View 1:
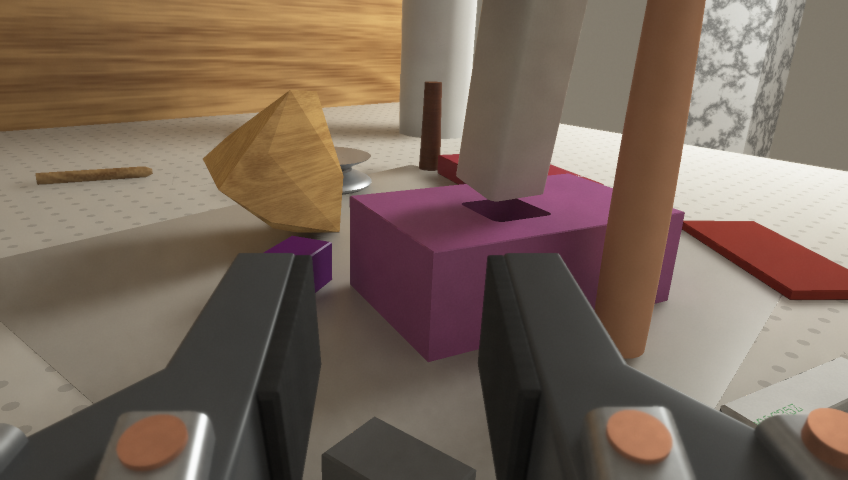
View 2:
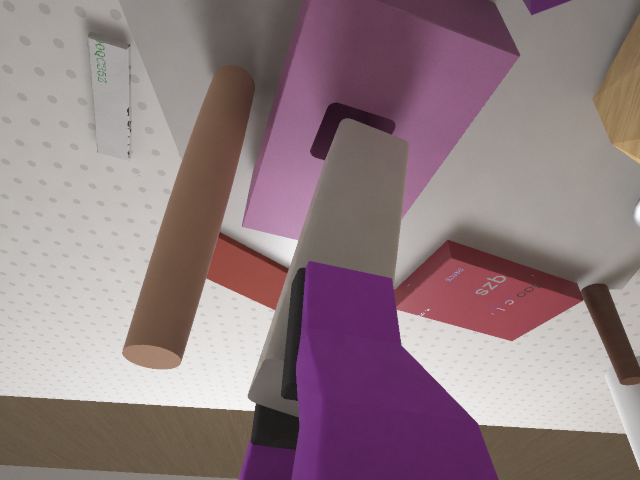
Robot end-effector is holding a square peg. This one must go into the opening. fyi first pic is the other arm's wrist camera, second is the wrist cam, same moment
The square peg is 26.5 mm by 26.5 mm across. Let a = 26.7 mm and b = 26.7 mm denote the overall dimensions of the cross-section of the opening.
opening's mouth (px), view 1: [505, 208]
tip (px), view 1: [499, 183]
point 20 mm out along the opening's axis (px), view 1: [509, 158]
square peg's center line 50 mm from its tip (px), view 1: [524, 53]
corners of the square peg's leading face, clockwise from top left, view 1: [453, 174], [506, 167], [547, 193], [491, 202]
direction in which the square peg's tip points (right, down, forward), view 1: [-0.11, 0.87, 0.48]
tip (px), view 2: [364, 157]
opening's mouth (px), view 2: [351, 139]
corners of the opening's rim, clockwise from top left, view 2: [330, 100], [398, 122], [369, 173], [307, 155]
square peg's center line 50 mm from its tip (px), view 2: [341, 256]
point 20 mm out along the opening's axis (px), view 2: [351, 174]
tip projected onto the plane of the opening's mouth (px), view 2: [363, 142]
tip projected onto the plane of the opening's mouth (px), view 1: [497, 205]
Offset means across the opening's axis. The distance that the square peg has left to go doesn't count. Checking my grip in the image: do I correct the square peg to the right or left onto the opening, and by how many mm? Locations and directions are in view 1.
Right, 3.2 mm
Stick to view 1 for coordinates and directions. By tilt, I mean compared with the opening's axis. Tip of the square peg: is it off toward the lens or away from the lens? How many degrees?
Away from the lens, 8°
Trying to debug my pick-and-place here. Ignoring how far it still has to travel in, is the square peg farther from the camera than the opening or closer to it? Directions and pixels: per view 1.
Farther
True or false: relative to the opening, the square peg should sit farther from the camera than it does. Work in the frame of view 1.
False
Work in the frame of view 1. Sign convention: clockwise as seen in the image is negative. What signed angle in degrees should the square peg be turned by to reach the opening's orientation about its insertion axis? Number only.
-2
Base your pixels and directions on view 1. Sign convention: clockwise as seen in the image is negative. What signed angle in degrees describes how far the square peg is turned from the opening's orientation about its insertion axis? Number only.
2
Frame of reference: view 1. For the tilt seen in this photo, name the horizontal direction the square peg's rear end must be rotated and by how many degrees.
Left, 6°
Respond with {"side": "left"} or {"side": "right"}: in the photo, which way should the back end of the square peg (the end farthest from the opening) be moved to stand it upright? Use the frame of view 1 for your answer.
{"side": "left"}
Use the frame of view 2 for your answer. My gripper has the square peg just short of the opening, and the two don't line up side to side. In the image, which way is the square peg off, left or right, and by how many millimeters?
Right, 4.7 mm
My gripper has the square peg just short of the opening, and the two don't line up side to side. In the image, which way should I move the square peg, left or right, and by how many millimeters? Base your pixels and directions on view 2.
Left, 4.7 mm
